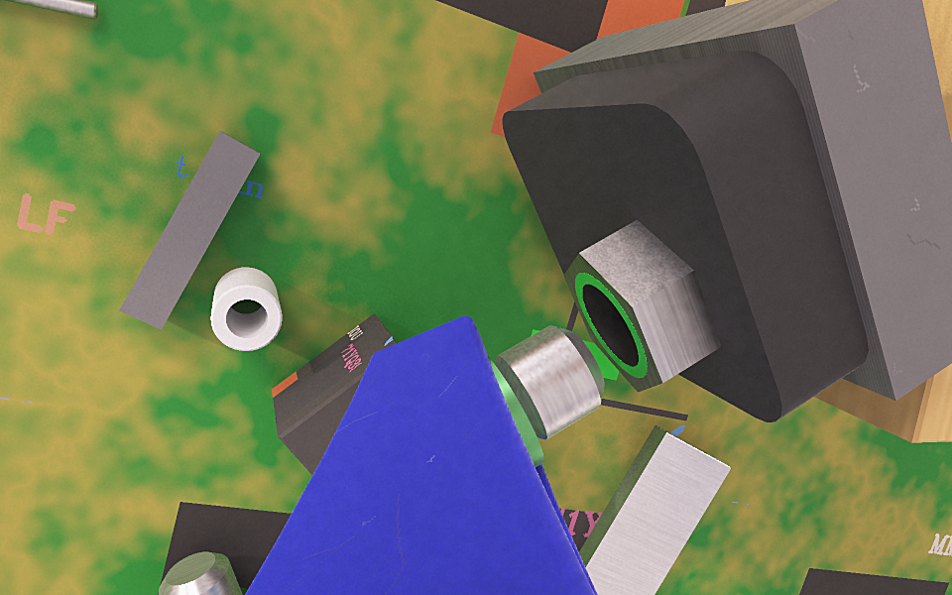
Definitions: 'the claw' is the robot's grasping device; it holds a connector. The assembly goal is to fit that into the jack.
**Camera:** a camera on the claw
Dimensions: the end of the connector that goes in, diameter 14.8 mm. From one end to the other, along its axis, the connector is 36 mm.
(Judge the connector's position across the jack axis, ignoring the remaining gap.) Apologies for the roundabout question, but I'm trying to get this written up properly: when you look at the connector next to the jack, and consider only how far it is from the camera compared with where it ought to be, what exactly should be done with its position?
Move it farther from the camera
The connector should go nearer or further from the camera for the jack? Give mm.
Further, 2 mm.
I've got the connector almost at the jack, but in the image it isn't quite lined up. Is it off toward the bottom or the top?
bottom
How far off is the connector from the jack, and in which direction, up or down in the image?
3 mm down
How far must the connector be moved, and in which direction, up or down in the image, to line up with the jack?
3 mm up
